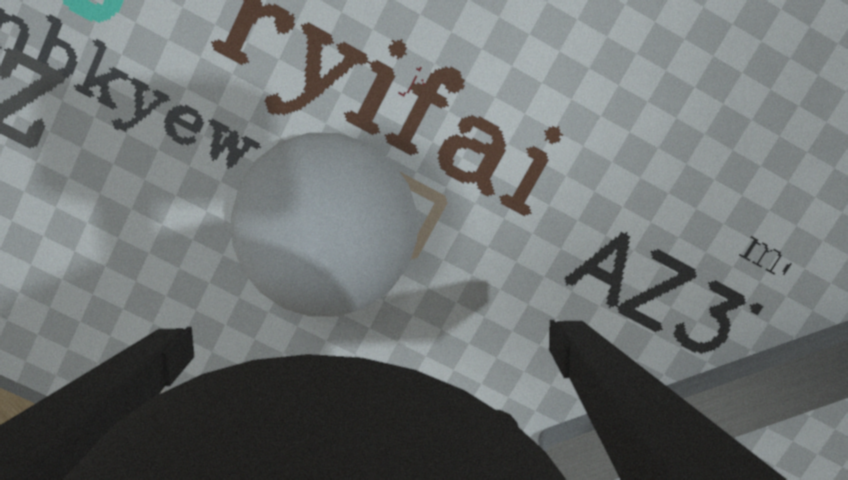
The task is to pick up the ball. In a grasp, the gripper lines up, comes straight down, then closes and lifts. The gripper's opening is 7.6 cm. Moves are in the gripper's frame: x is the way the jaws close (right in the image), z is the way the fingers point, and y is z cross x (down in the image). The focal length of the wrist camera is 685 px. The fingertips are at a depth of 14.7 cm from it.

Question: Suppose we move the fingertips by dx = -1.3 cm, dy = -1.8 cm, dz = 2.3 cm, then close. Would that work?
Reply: Yes

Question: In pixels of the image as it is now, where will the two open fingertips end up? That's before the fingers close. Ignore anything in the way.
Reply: (164, 237) and (480, 231)

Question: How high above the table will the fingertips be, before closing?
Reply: 2.5 cm

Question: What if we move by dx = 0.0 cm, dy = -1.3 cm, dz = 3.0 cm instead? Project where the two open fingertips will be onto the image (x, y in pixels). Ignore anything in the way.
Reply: (226, 248) and (527, 243)
